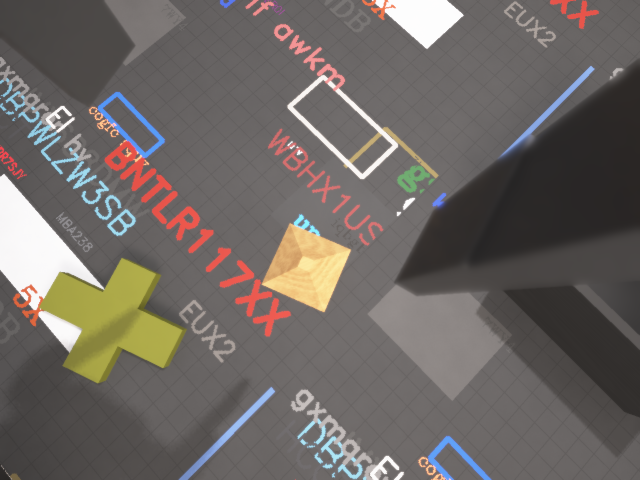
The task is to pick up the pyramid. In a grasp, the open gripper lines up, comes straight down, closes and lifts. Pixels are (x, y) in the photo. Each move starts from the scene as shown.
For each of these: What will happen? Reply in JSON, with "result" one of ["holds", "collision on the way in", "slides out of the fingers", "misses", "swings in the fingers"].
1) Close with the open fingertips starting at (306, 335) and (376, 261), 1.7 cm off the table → {"result": "misses"}
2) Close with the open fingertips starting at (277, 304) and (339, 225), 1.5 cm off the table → {"result": "slides out of the fingers"}
